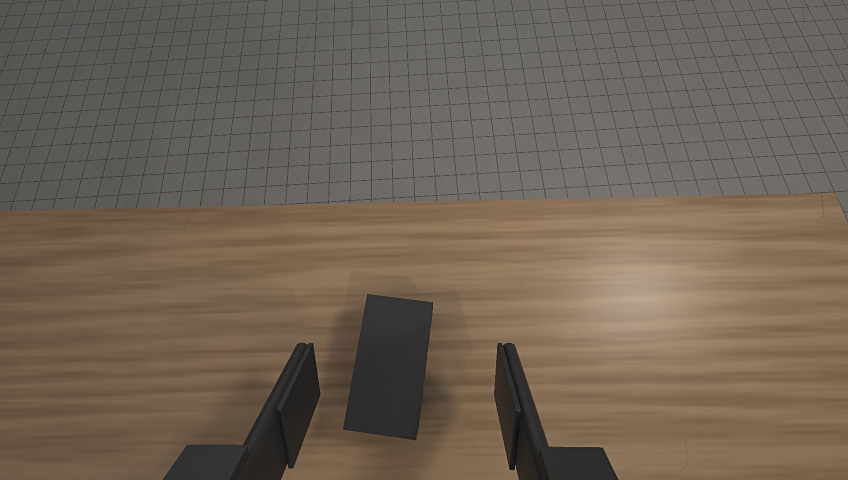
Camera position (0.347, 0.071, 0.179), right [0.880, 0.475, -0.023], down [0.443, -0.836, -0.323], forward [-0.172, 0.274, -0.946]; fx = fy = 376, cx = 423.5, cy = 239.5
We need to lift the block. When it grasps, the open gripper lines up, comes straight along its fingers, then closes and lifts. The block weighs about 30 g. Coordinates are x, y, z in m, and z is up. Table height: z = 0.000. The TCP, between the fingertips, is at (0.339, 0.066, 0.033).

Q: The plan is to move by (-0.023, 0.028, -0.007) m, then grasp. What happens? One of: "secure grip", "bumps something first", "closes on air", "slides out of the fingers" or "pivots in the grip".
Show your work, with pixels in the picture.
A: Open fingertips: (314, 279) and (472, 278)
Their height above the table: 0.026 m
Way in: clear.
The fingers overlap it by 0.007 m from their tips.
Width at the pads: 0.027 m
Once gripped, the pads press on it head-on.
Weight: about 30 g
Center of mass: (392, 363)
The pads can hold that.
Answer: secure grip

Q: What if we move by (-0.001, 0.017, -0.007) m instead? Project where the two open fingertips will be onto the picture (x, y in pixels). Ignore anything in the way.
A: (342, 328) and (507, 328)

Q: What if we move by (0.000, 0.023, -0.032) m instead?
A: (364, 324) and (505, 324)

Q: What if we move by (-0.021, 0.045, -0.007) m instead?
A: (338, 246) and (492, 245)
